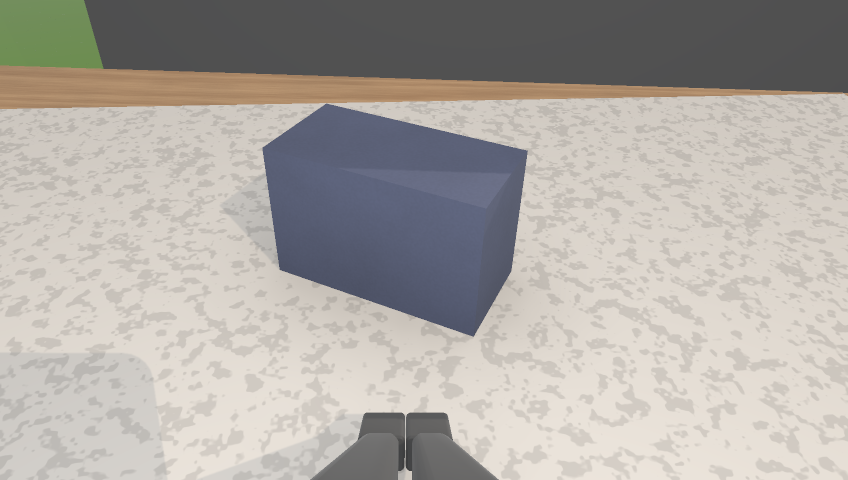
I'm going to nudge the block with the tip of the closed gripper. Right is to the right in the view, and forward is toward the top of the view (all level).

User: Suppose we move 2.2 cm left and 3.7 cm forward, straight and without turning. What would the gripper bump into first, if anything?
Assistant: Nothing

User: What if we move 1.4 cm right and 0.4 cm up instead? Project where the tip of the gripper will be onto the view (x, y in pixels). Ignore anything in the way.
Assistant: (465, 418)

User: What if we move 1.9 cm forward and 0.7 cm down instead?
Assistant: (407, 384)

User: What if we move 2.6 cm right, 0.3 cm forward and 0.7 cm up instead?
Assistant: (516, 398)

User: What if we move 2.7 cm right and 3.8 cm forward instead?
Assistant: (503, 316)
